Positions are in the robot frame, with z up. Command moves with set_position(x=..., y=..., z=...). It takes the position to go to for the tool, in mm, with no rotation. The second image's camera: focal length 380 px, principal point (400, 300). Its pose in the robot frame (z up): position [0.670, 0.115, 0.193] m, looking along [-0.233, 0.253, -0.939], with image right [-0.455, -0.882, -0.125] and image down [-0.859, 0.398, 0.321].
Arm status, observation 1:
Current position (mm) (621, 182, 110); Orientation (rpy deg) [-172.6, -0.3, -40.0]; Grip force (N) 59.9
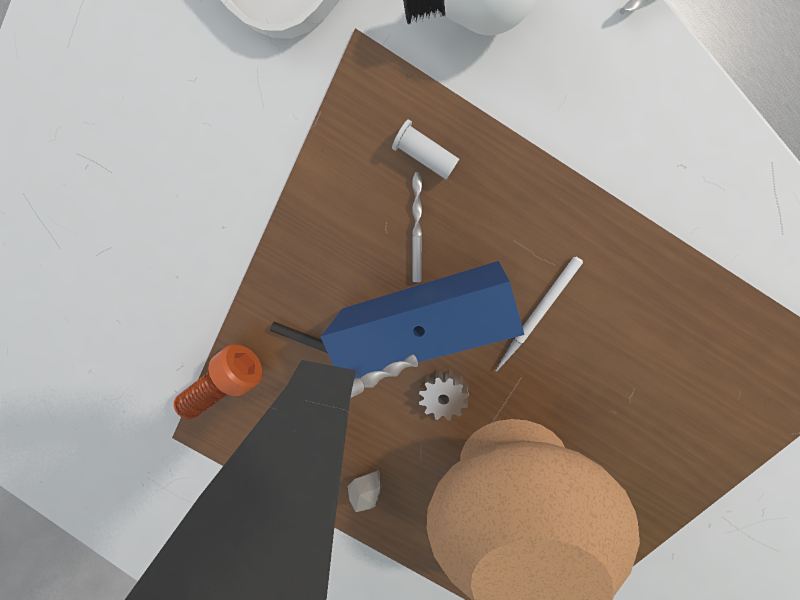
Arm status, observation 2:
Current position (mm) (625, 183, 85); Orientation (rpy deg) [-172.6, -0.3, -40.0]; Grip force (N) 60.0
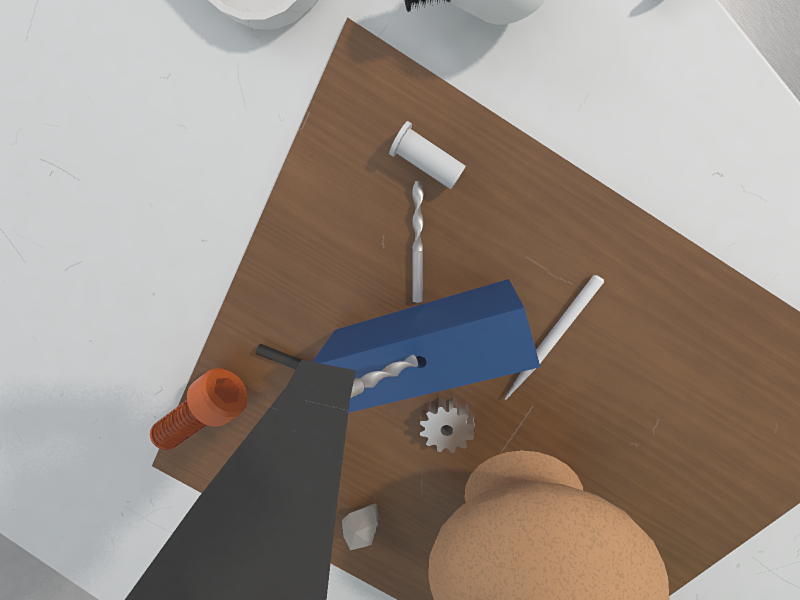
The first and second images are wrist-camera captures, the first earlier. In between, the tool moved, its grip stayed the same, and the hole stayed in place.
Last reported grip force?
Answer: 60.0 N
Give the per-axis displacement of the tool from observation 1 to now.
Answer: (4, 1, -25)
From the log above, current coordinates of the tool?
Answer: (625, 183, 85)
